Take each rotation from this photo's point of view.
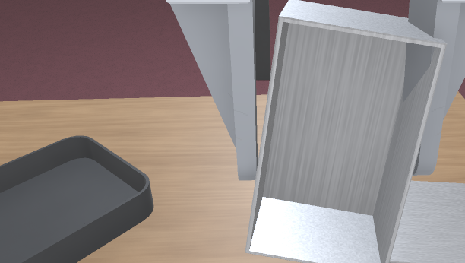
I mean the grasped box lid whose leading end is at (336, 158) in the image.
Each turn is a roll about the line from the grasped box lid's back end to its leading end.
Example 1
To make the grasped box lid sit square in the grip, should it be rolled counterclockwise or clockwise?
counterclockwise
